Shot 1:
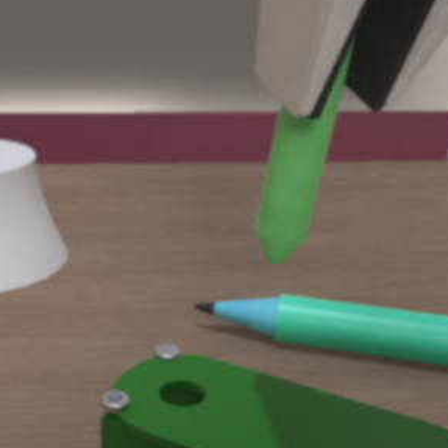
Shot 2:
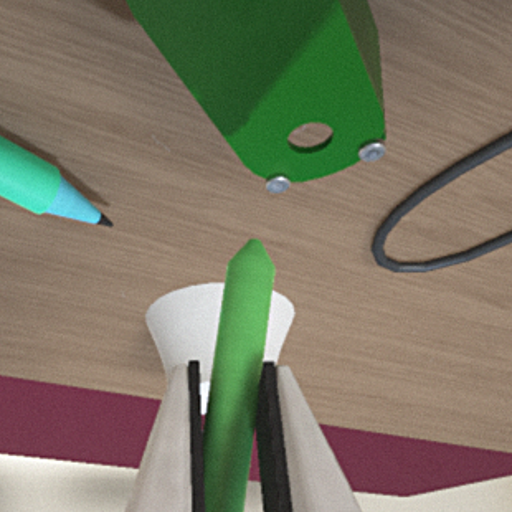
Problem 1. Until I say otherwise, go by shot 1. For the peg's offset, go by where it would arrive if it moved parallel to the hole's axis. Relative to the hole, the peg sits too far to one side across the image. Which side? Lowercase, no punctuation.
right
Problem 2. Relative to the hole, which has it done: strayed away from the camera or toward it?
away
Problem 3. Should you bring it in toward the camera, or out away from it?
In toward the camera
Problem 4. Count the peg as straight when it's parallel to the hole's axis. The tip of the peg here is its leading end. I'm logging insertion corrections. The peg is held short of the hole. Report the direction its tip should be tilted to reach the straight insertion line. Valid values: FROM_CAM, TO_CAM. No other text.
FROM_CAM
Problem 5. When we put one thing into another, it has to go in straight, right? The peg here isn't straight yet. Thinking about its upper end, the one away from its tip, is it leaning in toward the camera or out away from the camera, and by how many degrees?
Out away from the camera, 5 degrees.
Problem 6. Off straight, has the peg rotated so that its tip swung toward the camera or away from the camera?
Toward the camera
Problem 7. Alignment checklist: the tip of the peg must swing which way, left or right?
right
